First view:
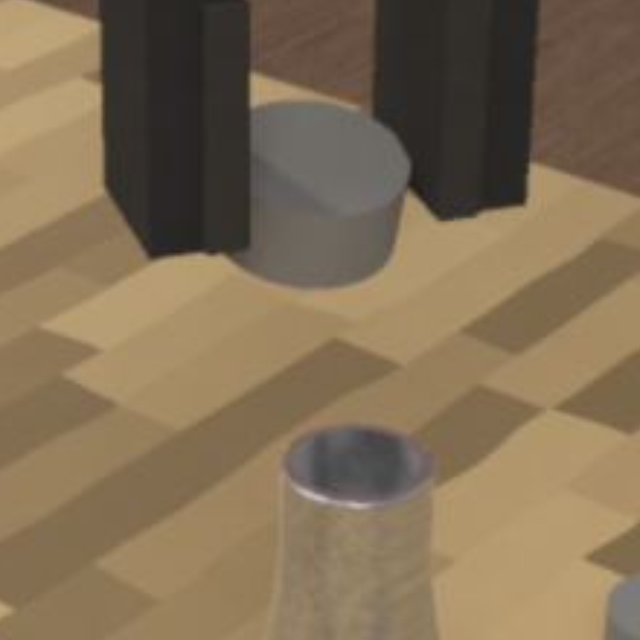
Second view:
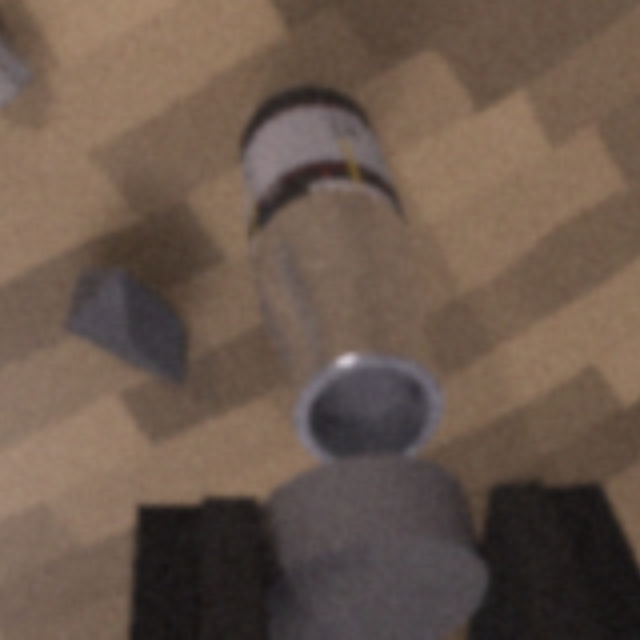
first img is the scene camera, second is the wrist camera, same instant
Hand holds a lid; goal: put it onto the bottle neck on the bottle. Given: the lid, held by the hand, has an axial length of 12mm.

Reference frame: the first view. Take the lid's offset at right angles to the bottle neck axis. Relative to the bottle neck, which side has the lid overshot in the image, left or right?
Left
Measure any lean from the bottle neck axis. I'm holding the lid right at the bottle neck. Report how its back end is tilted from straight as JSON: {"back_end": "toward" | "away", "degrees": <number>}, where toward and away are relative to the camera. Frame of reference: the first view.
{"back_end": "toward", "degrees": 11}
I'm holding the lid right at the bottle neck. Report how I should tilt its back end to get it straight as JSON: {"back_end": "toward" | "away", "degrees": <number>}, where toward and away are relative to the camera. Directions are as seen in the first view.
{"back_end": "away", "degrees": 11}
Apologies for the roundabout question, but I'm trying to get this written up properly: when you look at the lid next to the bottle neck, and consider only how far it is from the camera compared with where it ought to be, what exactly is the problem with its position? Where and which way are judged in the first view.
It's too far from the camera
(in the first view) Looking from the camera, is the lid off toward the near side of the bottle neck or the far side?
Far side
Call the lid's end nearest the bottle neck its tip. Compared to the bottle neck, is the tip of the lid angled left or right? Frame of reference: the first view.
Left.
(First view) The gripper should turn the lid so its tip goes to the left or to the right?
So the tip goes to the right.
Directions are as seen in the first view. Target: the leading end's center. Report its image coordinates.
[301, 230]
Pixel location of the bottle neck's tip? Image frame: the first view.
[357, 462]
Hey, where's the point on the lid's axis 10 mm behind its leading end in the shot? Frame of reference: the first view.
[311, 170]
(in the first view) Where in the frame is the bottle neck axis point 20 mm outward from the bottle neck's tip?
[361, 334]
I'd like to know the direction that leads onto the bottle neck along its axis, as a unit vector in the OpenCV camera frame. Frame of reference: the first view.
[0.03, 0.88, 0.47]
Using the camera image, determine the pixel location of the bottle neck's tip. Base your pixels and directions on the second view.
[369, 416]
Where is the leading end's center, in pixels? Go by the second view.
[357, 520]
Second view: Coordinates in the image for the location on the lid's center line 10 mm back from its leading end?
[371, 587]
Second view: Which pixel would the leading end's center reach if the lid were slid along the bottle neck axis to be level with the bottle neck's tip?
[330, 373]
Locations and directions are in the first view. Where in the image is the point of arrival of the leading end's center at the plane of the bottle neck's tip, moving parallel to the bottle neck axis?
[297, 441]
